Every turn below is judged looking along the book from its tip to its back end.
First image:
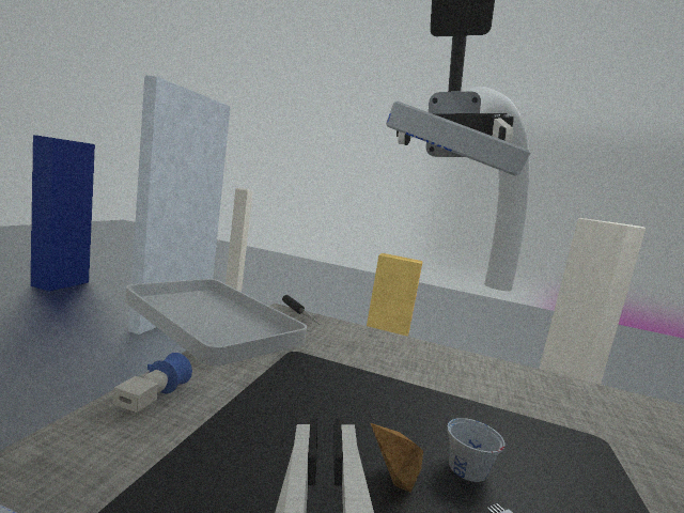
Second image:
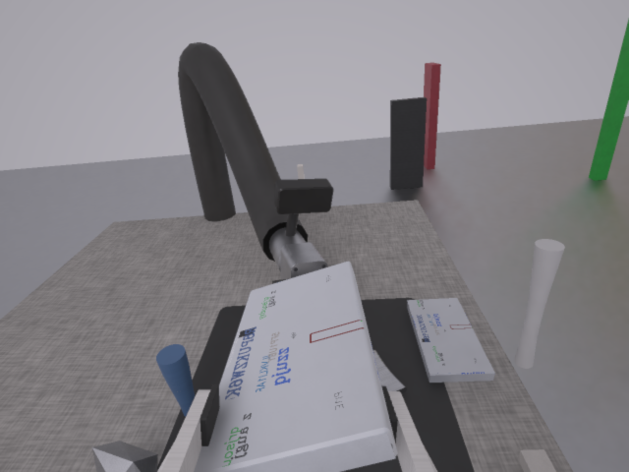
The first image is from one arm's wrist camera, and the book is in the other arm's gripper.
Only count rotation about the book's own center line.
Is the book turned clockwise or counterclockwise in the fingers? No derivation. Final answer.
Clockwise
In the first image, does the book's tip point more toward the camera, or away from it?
Toward
